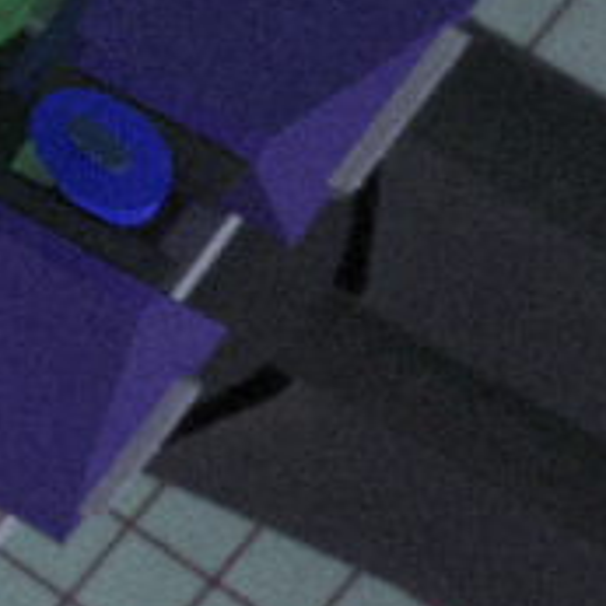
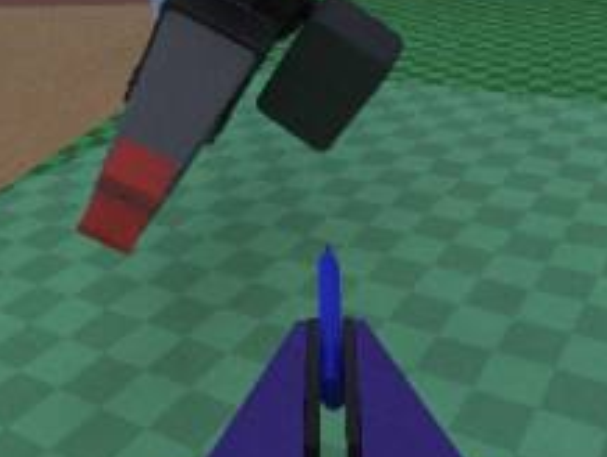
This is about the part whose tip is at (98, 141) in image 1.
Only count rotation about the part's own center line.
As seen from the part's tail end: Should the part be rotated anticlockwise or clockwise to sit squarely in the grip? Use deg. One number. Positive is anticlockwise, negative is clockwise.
-8
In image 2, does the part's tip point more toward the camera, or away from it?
Away
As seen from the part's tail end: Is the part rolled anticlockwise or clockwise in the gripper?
Anticlockwise
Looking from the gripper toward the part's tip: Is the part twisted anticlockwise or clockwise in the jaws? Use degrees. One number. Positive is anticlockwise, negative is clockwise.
8
